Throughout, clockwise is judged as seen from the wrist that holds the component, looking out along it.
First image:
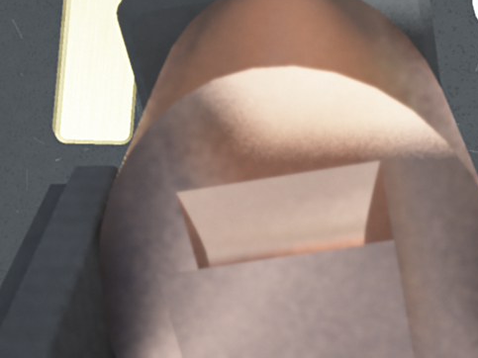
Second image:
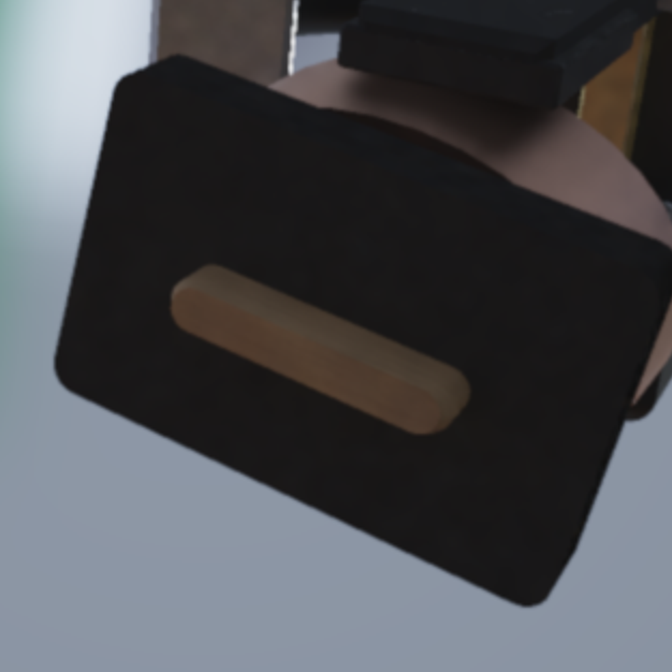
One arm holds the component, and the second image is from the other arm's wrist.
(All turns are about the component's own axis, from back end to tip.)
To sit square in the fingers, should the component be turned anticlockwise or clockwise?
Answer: Clockwise

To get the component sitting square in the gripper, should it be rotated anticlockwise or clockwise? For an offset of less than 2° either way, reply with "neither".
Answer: Clockwise
